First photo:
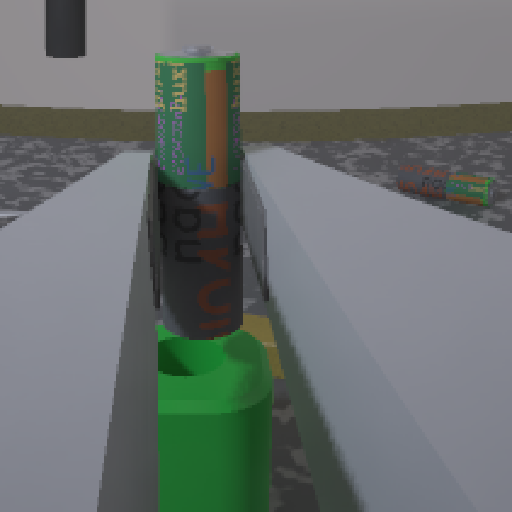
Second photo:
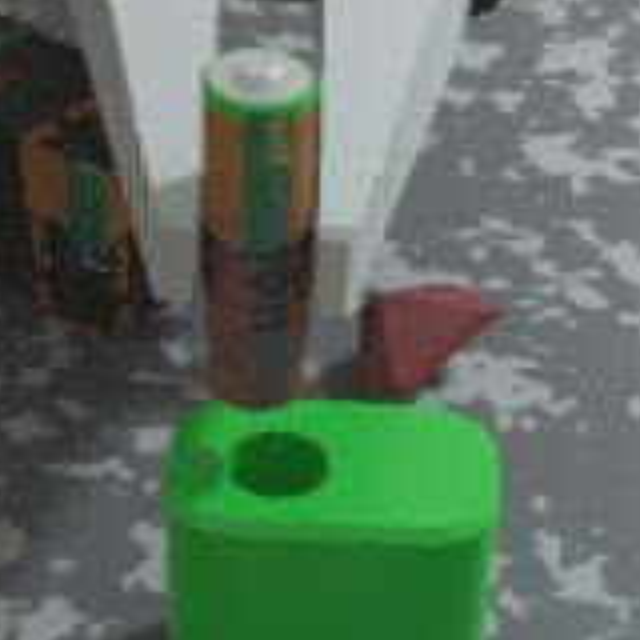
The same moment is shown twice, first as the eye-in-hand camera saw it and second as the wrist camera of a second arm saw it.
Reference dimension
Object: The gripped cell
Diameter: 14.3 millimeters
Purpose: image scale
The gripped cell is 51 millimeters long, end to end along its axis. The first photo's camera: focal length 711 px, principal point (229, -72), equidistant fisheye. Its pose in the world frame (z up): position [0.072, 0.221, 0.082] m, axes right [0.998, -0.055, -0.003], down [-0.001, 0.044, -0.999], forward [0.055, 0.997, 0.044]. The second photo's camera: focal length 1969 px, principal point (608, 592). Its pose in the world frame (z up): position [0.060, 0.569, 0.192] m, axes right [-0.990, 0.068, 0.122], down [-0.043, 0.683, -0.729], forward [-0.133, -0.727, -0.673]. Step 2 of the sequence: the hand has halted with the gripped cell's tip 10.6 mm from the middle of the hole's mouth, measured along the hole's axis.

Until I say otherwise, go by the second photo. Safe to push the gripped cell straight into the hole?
No. Tilt the gripped cell's tail end 2° further from the camera, pivoting on its bottom. Move the gripped cell 3.1 mm to the right and 5.8 mm nearer to the camera. Then slide it straight in.
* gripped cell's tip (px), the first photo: (202, 323)
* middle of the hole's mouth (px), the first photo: (185, 355)
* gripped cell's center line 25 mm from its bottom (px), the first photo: (199, 195)
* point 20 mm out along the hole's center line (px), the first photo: (182, 265)
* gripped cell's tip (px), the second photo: (256, 381)
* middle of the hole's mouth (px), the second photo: (277, 464)
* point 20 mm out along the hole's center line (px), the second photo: (278, 353)
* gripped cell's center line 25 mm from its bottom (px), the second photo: (257, 238)
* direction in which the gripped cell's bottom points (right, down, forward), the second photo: [-0.13, 0.70, 0.70]
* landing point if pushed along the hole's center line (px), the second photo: (256, 438)
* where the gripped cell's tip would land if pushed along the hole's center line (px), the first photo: (203, 370)

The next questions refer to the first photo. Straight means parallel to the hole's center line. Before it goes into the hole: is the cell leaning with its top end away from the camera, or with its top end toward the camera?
away

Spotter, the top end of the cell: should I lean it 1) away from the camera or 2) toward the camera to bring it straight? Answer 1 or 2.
2
